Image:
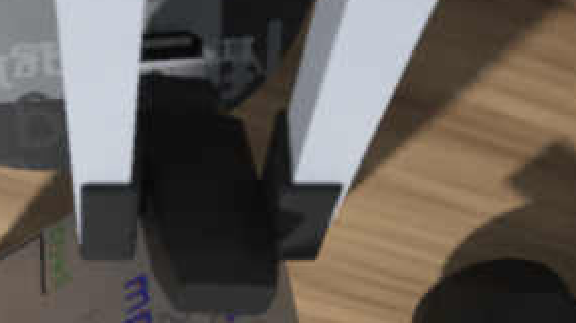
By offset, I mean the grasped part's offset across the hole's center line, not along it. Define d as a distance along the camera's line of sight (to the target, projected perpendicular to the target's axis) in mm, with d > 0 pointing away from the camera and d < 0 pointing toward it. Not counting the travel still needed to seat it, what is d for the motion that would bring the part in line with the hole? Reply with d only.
-2.8

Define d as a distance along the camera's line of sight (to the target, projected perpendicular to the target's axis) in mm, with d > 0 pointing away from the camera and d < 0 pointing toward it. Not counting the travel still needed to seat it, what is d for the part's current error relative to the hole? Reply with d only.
2.8

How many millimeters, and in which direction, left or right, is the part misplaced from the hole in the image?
1.8 mm, right

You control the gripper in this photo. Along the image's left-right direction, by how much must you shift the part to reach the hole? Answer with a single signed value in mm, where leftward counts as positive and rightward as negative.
+1.8 mm

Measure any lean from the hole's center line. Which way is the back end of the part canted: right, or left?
It's canted right.

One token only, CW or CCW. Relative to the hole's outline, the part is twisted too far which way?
CW

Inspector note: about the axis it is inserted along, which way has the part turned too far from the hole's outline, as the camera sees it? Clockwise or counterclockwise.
clockwise

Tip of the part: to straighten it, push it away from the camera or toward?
Away
